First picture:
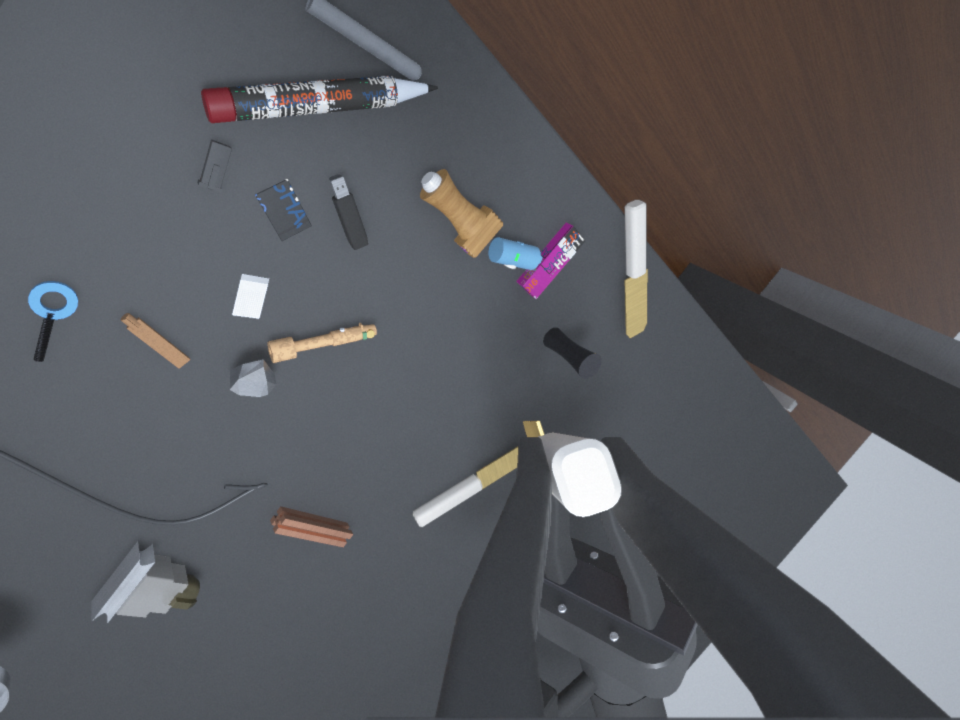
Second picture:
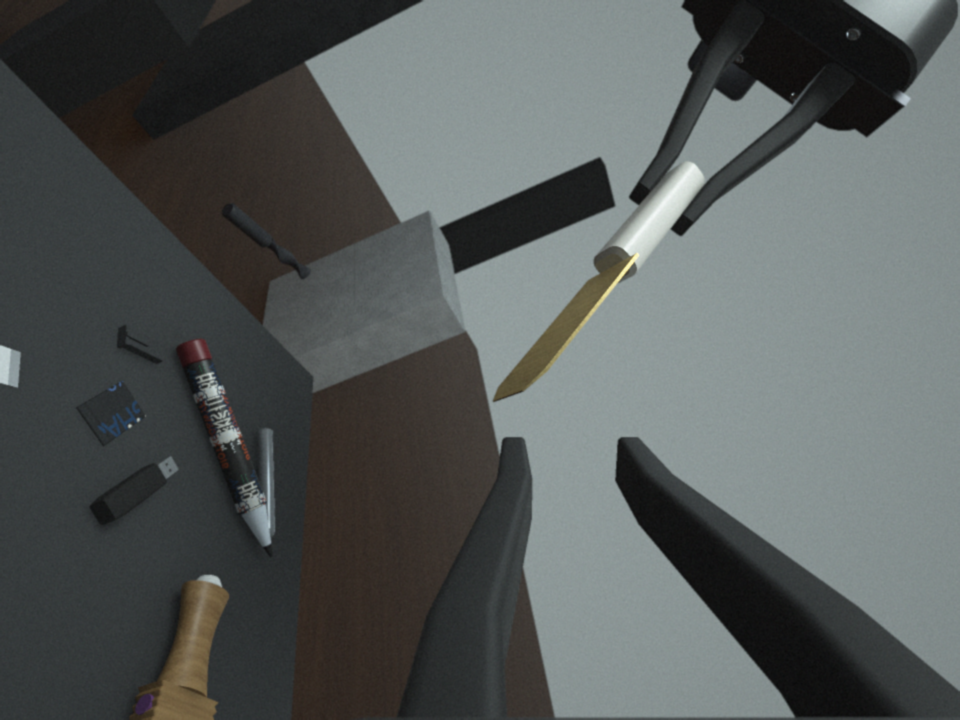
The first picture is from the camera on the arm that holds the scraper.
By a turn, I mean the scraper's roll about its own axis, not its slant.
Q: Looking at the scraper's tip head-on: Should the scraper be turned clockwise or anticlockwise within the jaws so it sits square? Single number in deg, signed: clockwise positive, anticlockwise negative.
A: -18

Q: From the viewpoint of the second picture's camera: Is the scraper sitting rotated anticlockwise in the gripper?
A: no
